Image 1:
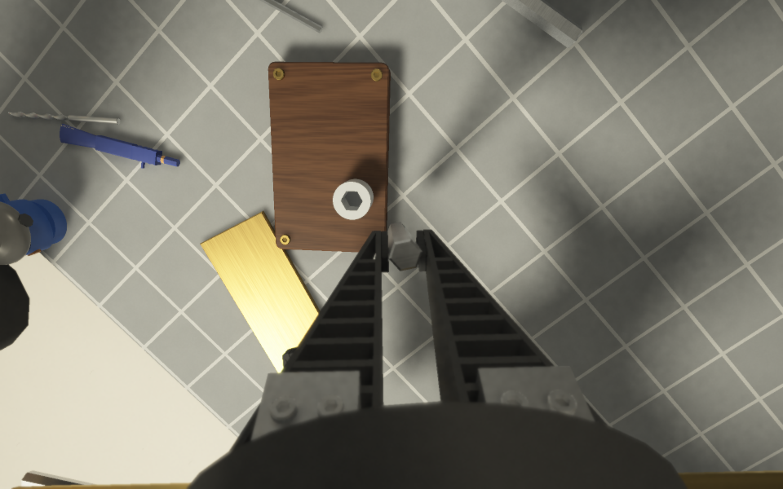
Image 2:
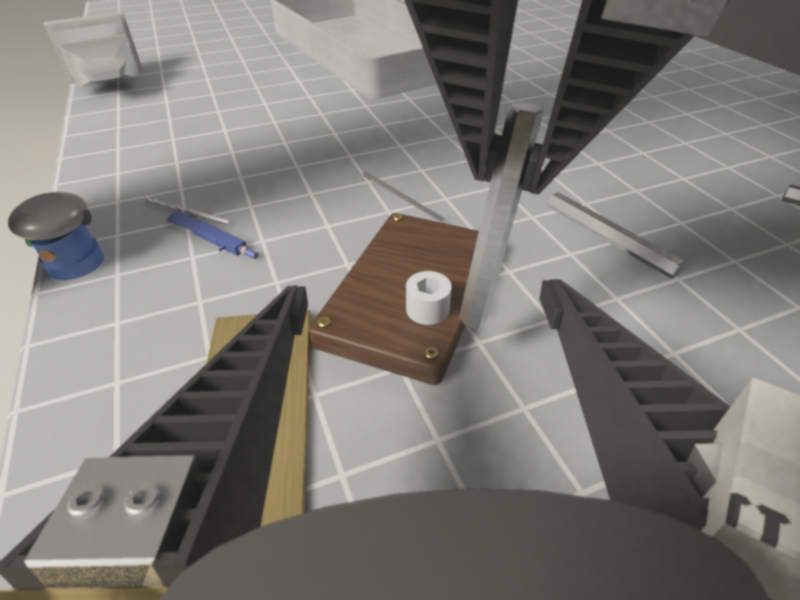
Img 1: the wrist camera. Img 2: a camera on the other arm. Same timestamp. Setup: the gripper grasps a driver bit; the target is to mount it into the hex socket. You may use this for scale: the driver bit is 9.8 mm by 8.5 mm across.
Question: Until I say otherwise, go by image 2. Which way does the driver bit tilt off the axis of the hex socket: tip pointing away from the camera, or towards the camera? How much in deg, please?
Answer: towards, 6°
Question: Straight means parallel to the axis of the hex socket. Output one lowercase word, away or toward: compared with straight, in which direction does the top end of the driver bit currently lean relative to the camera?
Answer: away
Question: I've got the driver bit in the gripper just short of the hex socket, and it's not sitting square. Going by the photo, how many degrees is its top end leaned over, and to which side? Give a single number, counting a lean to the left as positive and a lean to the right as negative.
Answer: -6°
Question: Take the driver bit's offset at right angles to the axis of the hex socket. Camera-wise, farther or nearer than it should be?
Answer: Nearer
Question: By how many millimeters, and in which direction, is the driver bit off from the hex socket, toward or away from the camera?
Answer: 18 mm toward the camera
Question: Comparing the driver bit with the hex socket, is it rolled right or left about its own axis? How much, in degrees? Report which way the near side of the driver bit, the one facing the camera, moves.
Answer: right, 14°
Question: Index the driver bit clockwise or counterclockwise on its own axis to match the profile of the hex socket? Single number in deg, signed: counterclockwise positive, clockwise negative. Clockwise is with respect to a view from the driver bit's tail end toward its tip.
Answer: -14
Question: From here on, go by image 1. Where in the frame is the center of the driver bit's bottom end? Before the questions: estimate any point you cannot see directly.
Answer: x=397, y=231
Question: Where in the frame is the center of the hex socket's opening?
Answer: x=351, y=200
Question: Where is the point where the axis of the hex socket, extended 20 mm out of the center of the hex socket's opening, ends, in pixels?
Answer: x=344, y=208
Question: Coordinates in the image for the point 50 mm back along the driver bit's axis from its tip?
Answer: x=401, y=244
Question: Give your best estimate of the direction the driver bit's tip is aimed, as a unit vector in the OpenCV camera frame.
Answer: [0.00, -0.12, 0.99]
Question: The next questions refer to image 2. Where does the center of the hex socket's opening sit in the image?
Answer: x=428, y=285
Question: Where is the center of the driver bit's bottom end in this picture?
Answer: x=472, y=320
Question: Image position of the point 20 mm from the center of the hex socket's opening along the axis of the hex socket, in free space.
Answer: x=430, y=245
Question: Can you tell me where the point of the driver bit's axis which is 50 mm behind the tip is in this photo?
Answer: x=504, y=194
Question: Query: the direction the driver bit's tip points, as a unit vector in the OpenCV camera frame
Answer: [-0.11, 0.79, 0.61]
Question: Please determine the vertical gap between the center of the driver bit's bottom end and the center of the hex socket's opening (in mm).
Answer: 1 mm
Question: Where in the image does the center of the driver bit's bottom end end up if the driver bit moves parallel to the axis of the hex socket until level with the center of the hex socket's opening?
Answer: x=472, y=322
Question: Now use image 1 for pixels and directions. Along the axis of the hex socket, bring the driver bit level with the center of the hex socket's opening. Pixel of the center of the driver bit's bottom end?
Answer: x=397, y=231
